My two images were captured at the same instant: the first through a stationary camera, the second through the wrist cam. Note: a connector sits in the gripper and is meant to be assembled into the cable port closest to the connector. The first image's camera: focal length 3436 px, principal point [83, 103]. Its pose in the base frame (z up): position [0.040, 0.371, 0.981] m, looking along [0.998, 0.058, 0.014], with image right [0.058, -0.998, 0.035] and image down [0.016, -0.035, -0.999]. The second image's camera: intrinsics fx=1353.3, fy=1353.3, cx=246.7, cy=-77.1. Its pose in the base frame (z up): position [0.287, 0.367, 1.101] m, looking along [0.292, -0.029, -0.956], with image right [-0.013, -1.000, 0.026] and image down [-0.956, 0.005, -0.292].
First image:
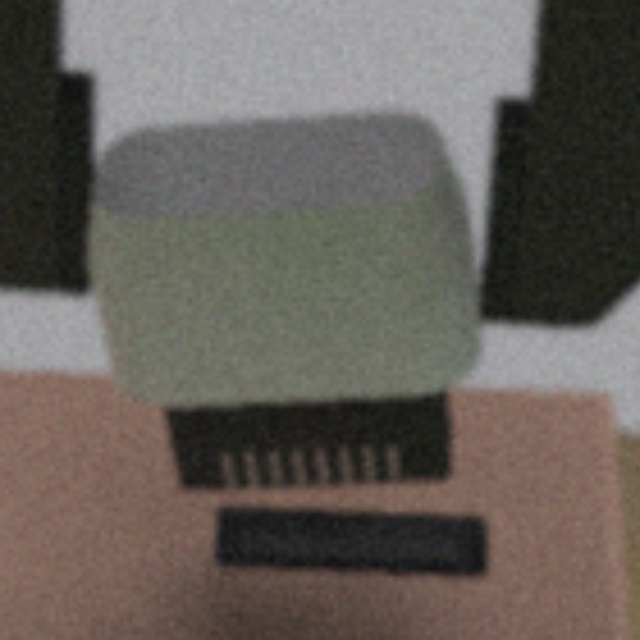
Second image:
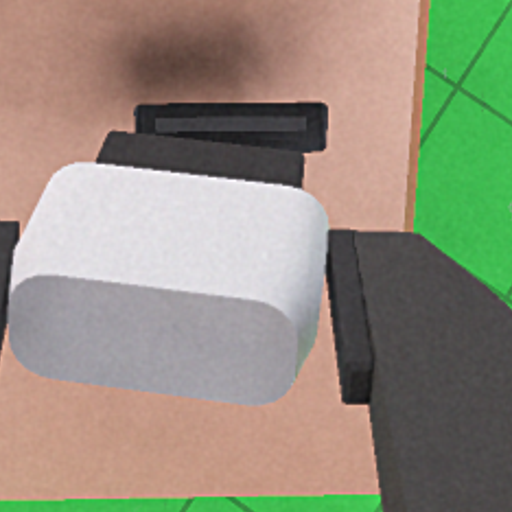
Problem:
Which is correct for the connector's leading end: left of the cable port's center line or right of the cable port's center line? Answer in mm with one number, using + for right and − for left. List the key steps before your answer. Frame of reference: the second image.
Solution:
Leading end at [204, 165], cable port at [231, 128]
Gap along the axis ≈ 8.0 mm
Pushed straight in, it lands at [204, 122]
Its miss has a component of 26.5 px left
Scale that way ≈ 9.06 px/mm
Offset = 26.5 / 9.06 = 2.9 mm
=> -2.9
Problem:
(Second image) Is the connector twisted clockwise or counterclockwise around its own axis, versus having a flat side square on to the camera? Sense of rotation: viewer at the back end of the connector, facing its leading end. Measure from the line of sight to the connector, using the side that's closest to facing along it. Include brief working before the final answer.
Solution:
Across its leading end, its midline runs from [107, 153] to [303, 176]
Square to the camera, that would run from [109, 135] to [299, 195]
So it's rolled about 12° counterclockwise
=> Counterclockwise
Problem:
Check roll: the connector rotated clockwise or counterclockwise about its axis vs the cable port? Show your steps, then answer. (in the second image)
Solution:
Across its leading end, its midline runs from [107, 153] to [303, 176]
Matched to the cable port, that would run from [107, 157] to [303, 173]
So it's rolled about 2° clockwise
=> Clockwise
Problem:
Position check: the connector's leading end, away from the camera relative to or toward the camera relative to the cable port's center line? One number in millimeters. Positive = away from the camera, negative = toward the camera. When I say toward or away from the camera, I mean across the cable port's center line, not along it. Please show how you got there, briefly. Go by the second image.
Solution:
The second image: leading end at [204, 165], cable port at [231, 128]
The first image: leading end at [316, 461], cable port at [351, 541]
Let g be the gap along the axis, d the offset away from the second image's camera, and s the offset to the right in the second image
s ≈ -2.9 mm
In the second image it looks 3.7 mm out along the axis: 0.55 g + 0.83 d + 0.01 s = 3.7
In the first image it looks 5.8 mm out along the axis: 0.67 g - 0.74 d + 0.04 s = 5.8
Solving: g = 8.0 mm, d = -0.8 mm
=> -0.8
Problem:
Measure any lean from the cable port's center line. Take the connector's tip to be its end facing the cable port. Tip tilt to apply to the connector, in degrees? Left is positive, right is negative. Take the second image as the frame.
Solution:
+9°
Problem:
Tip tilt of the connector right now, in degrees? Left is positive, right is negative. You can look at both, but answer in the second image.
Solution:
-9°
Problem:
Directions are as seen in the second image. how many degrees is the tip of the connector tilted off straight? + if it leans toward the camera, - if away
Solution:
-4°
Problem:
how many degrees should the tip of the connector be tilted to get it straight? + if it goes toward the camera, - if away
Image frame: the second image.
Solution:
+4°
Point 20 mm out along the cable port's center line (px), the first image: [361, 359]
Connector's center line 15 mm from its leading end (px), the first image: [291, 312]
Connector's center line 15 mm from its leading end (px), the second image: [179, 246]
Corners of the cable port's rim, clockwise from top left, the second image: [133, 103], [328, 102], [326, 152], [135, 154]
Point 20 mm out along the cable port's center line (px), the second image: [234, 243]
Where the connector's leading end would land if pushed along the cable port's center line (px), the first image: [313, 532]
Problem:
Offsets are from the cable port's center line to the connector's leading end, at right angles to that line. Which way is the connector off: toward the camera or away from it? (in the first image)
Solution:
Away from the camera, 0.7 mm.
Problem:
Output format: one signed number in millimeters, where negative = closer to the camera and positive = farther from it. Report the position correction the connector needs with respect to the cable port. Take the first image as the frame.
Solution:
-0.7
